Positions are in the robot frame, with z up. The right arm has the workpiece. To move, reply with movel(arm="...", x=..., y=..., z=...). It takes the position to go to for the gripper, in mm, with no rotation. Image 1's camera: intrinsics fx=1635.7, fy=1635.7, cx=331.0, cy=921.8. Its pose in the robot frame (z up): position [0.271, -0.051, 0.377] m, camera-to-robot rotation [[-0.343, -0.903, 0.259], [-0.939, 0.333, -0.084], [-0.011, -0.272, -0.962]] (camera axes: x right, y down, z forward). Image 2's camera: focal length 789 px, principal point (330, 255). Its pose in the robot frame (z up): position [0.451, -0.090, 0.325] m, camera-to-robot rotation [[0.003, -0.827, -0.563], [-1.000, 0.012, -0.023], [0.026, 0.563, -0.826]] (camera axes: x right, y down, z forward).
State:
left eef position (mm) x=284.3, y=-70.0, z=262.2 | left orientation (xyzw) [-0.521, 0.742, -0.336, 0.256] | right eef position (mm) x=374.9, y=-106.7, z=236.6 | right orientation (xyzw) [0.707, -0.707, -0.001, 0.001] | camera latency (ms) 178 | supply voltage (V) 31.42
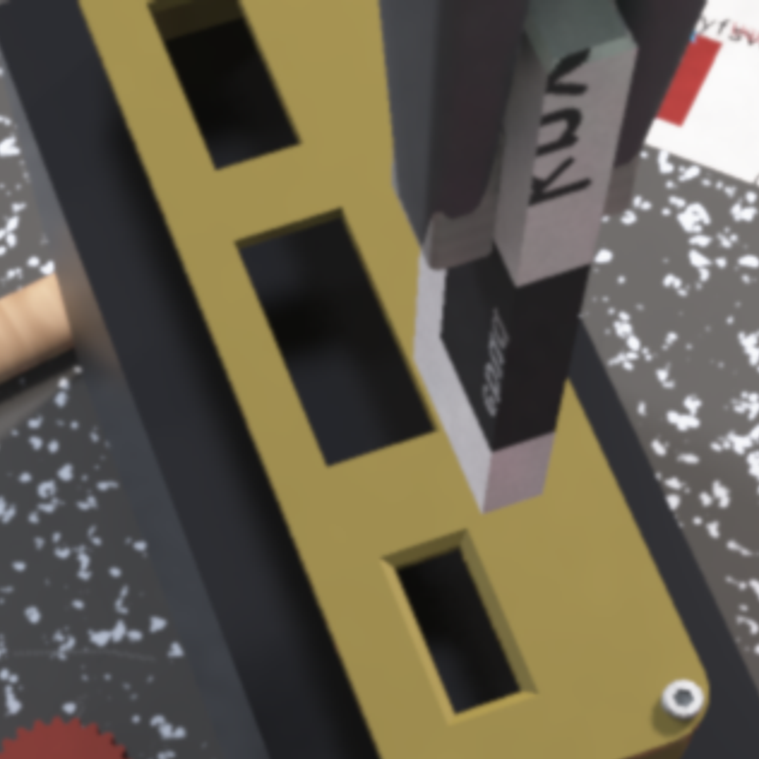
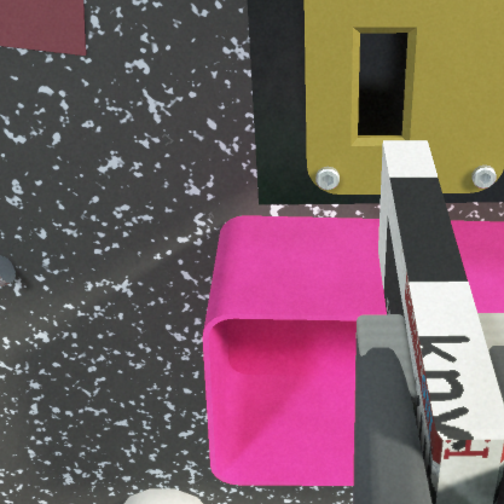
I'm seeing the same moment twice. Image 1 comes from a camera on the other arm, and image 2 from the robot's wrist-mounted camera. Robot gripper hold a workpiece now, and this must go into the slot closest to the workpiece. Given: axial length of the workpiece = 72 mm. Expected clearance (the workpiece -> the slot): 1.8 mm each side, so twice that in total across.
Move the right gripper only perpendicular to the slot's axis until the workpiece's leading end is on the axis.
movel(arm="right", x=374.0, y=-107.5, z=236.6)
